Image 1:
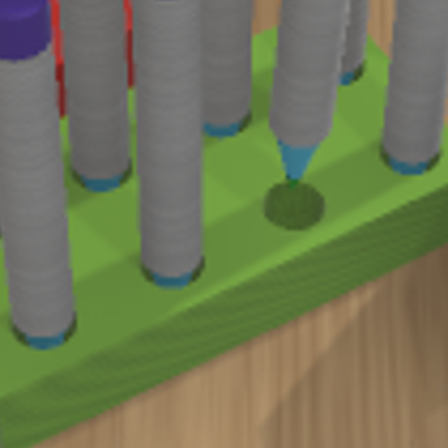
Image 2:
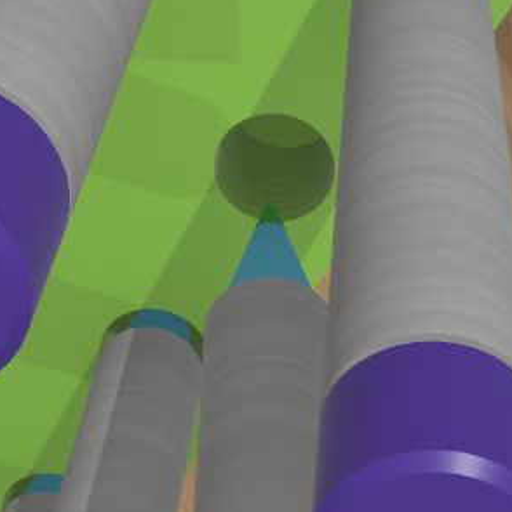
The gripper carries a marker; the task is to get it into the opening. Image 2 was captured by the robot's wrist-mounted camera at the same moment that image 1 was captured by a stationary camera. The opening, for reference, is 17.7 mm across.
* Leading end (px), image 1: x=292, y=187
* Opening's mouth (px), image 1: x=293, y=205
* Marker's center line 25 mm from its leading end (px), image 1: x=299, y=132
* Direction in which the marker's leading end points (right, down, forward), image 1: [-0.09, 0.53, 0.84]
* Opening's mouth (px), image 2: x=274, y=168
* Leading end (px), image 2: x=269, y=209
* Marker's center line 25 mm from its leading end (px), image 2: x=269, y=311
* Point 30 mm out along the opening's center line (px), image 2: x=258, y=273
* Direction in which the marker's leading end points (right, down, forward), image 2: [0.00, -0.61, 0.79]
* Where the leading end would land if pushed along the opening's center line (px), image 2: x=274, y=178
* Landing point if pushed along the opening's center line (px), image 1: x=291, y=209

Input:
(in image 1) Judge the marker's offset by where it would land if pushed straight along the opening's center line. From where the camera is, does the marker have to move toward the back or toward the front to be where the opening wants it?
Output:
back

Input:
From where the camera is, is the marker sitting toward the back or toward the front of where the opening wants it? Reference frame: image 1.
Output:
front

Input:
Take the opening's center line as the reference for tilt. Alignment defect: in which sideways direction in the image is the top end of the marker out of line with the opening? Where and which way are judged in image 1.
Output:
Right

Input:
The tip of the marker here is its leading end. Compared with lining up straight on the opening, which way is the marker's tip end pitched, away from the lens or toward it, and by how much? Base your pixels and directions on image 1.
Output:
Away from the lens, 4°

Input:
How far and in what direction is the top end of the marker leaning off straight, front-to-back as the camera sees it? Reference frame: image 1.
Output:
4° toward the camera
